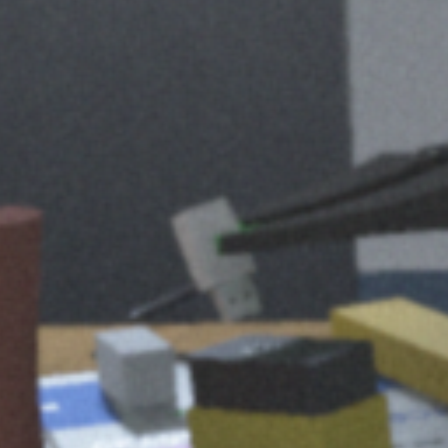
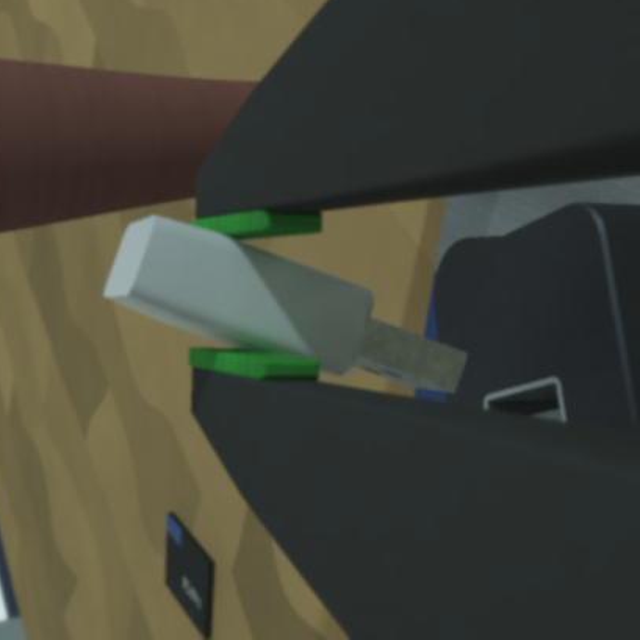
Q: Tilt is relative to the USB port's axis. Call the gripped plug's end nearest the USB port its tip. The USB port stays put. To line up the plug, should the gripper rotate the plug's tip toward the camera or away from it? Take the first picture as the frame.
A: Rotate the tip 12° away from the camera.
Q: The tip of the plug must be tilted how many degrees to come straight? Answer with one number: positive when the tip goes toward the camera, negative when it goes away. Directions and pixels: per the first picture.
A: -12°
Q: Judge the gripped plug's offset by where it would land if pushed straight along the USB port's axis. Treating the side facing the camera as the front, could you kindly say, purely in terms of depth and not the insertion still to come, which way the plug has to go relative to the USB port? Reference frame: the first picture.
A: Toward the front
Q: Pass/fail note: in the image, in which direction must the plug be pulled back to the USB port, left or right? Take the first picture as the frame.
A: Right
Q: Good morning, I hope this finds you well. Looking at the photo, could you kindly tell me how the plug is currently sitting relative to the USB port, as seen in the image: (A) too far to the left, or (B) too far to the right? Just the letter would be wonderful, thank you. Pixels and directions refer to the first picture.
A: A
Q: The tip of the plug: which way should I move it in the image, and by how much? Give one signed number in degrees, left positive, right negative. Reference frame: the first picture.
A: 15°
